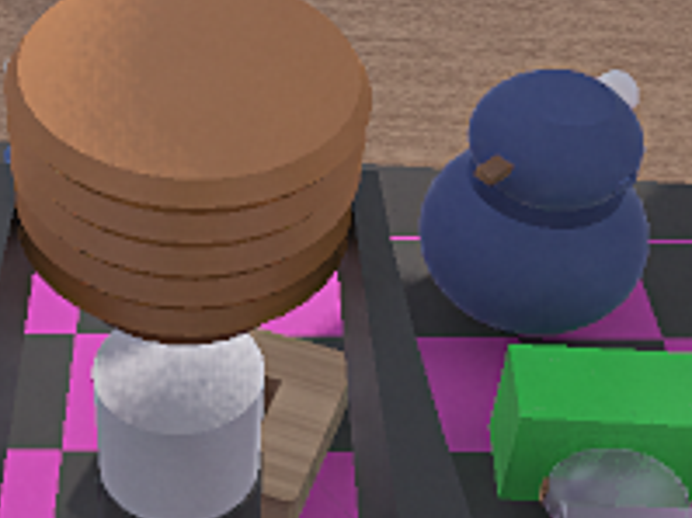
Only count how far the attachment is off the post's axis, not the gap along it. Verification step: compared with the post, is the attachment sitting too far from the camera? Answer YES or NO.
NO
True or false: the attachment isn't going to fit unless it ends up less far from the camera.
False
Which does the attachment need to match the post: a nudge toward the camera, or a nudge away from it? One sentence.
It needs a nudge away from the camera.
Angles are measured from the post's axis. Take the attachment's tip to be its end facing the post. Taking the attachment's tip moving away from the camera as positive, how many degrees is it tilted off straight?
3.7°
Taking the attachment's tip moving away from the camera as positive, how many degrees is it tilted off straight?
3.7°
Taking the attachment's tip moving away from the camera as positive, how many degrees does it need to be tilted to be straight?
-3.7°
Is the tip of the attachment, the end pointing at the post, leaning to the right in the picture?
No
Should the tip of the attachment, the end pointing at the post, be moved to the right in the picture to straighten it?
Yes
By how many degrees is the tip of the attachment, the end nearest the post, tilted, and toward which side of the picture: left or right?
1.8° to the left
